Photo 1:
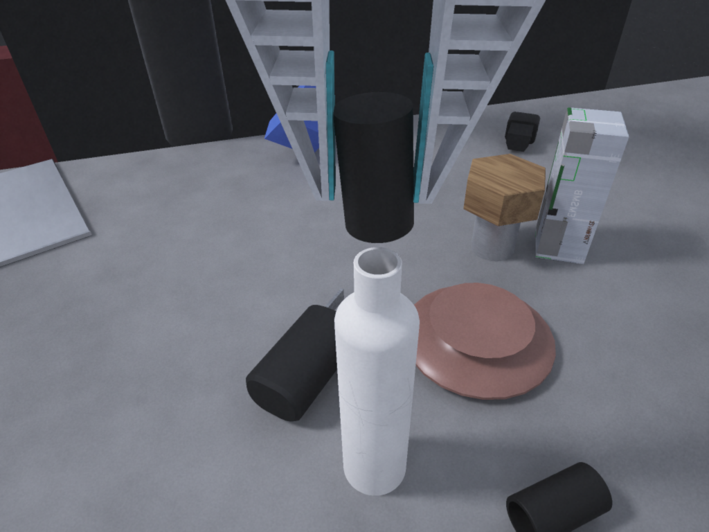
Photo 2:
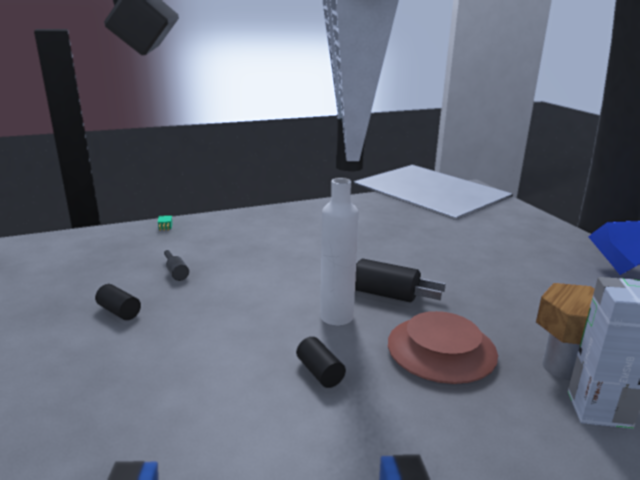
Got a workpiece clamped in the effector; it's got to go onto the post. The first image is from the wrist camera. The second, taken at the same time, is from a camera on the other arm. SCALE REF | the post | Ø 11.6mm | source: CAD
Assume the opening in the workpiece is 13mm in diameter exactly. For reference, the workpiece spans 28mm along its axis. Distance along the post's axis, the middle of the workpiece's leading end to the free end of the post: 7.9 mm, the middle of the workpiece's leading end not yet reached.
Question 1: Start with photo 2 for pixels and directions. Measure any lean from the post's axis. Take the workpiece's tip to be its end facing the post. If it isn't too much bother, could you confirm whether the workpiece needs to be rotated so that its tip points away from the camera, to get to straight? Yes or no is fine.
Yes
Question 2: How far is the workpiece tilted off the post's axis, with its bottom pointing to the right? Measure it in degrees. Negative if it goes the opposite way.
-1
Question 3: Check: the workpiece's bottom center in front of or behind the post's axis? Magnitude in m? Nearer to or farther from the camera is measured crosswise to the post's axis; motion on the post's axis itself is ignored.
0.0003 m behind
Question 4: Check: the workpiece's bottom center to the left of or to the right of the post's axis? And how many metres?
0.0045 m right
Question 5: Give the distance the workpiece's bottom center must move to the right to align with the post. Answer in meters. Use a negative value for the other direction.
-0.0045
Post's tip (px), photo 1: [377, 261]
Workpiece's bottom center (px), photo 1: [379, 223]
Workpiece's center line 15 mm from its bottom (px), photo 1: [376, 166]
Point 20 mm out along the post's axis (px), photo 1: [378, 189]
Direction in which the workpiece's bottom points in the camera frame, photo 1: [0.08, 0.77, 0.63]
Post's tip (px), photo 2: [341, 180]
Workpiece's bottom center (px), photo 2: [349, 168]
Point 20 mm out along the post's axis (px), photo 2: [342, 148]
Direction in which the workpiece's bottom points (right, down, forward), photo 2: [-0.03, 0.93, 0.35]
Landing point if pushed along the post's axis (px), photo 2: [348, 181]
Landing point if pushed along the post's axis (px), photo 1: [379, 249]
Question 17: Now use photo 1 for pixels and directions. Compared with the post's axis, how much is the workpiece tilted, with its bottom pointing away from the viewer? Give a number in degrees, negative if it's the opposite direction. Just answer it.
-1
